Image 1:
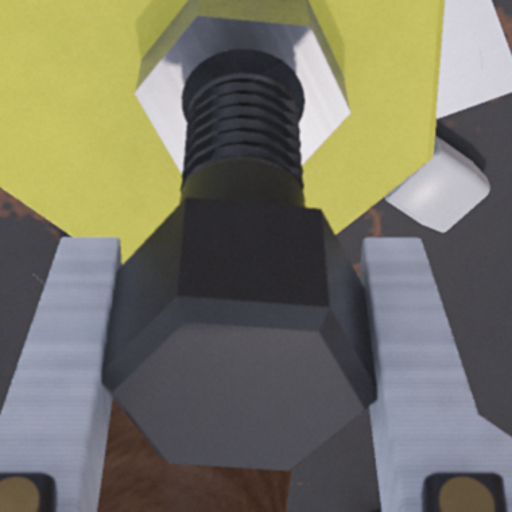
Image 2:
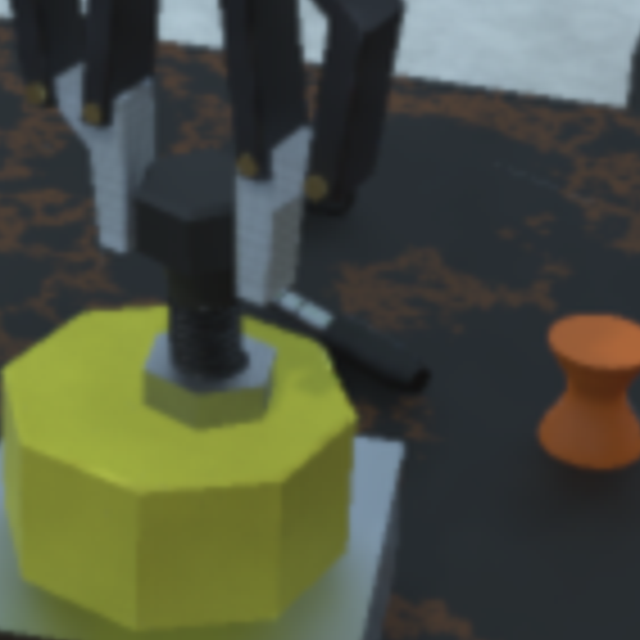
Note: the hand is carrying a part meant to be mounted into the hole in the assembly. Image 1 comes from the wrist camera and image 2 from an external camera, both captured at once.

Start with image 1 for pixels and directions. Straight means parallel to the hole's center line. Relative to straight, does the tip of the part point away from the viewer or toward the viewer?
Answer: toward

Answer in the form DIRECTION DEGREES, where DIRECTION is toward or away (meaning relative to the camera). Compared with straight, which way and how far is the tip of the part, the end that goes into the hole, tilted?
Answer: toward 4.3

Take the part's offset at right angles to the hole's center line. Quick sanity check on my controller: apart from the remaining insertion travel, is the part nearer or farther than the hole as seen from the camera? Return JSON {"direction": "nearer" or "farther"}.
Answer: {"direction": "farther"}

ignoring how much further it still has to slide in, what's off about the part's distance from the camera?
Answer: it's too far

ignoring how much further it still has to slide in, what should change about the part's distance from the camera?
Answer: make it closer
